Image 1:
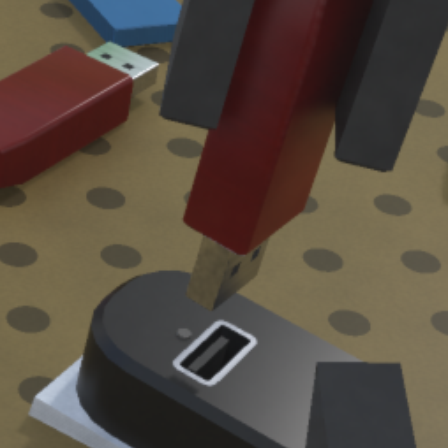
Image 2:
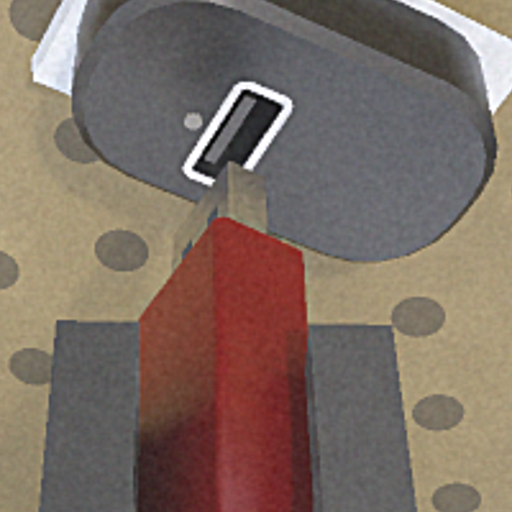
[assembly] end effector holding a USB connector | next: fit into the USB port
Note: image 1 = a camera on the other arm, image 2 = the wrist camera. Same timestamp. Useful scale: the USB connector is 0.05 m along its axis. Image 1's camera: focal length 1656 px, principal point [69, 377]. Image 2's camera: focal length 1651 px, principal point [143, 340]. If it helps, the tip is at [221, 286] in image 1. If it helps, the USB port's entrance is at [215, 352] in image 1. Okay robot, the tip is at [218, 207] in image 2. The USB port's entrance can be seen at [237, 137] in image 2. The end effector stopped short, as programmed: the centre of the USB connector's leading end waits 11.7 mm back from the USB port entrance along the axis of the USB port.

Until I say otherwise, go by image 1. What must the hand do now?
Turn the USB connector 3 deg counterclockwise, as seen from its back end. Shift the USB connector 2.0 mm right. Then guide it straight in.

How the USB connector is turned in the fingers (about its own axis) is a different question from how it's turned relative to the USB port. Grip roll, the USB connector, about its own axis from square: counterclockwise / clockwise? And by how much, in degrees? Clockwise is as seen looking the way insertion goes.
29 deg clockwise

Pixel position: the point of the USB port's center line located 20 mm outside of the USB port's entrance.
[250, 241]

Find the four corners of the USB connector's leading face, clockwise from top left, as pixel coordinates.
[184, 296], [230, 260], [257, 276], [211, 313]

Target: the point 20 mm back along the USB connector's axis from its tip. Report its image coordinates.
[259, 168]

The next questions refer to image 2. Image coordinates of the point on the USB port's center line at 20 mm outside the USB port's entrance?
[238, 259]

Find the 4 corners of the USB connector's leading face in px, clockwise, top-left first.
[229, 159], [267, 176], [208, 252], [171, 236]

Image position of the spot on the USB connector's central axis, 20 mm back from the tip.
[219, 341]

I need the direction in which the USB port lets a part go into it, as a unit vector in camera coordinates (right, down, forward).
[0.04, -0.70, 0.72]

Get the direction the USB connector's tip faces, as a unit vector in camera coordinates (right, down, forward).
[0.03, -0.70, 0.71]

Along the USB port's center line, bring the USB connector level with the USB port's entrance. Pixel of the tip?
[218, 138]

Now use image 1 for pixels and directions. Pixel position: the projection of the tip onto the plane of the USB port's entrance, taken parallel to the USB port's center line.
[201, 349]
